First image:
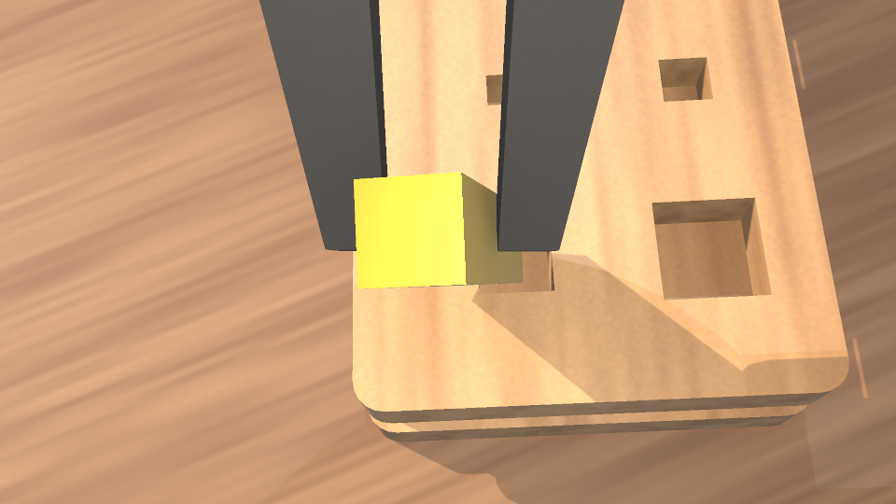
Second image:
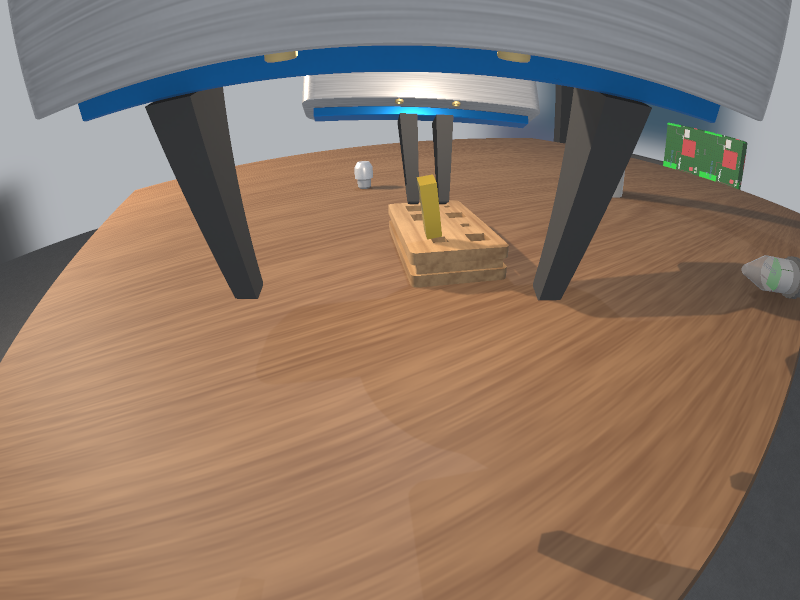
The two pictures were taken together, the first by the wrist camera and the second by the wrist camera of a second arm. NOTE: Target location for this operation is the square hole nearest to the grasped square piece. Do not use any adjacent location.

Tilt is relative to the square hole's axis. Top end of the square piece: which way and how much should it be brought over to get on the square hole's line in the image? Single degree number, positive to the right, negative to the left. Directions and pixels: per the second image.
5°
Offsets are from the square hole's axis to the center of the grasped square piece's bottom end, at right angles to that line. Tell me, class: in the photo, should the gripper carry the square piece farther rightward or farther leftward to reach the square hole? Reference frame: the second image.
It should carry it farther rightward.
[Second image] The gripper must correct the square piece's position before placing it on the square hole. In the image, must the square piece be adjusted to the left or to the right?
To the right
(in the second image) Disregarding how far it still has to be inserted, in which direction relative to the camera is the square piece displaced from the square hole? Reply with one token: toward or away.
toward
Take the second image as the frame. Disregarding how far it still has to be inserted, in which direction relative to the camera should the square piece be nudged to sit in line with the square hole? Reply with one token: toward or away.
away
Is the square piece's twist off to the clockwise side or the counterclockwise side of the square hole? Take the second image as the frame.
clockwise
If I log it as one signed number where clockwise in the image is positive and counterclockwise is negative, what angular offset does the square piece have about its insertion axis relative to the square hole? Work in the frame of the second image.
2°
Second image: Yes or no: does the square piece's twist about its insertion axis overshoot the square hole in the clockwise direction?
Yes
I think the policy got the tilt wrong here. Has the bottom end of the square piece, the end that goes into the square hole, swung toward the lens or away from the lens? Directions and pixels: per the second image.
away
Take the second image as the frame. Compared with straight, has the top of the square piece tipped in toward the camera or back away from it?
It has tipped 21 degrees in toward the camera.
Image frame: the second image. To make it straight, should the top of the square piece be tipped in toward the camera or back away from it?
It should be tipped 21 degrees back away from the camera.
